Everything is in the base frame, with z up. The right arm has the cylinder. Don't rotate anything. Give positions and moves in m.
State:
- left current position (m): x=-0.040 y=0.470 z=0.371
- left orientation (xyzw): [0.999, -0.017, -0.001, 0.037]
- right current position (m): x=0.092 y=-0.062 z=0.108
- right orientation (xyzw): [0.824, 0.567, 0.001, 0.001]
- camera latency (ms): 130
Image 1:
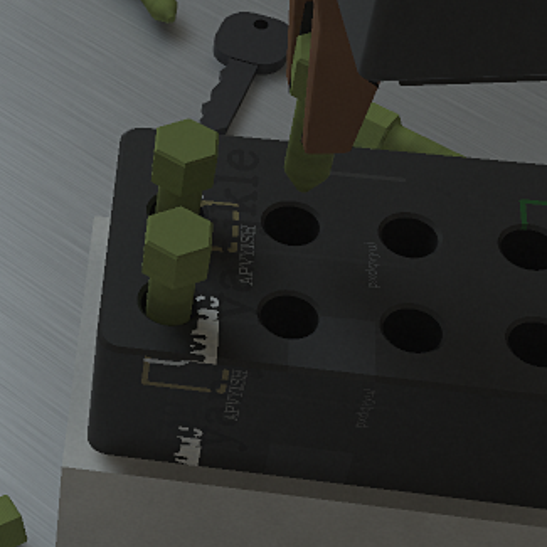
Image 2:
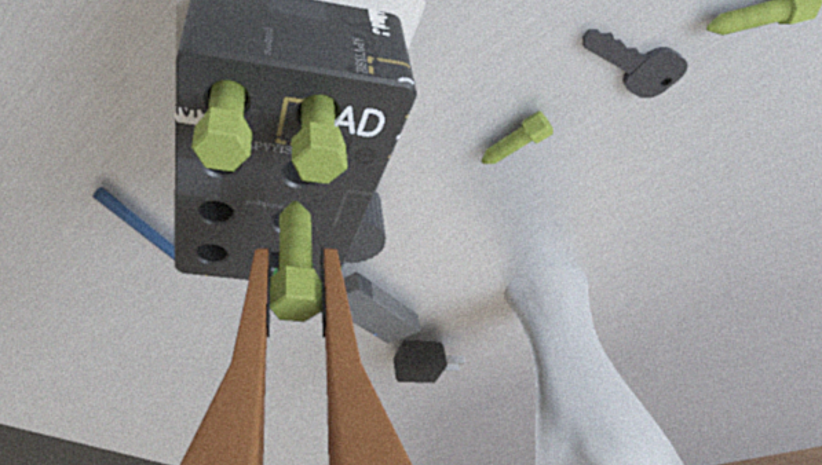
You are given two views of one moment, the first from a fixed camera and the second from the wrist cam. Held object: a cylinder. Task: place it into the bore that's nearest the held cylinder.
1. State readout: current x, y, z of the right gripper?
x=0.092 y=-0.062 z=0.108
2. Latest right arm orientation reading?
[0.824, 0.567, 0.001, 0.001]
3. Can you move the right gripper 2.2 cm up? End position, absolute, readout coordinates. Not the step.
x=0.092 y=-0.062 z=0.130
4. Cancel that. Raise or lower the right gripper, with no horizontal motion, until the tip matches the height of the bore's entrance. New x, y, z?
x=0.092 y=-0.062 z=0.097
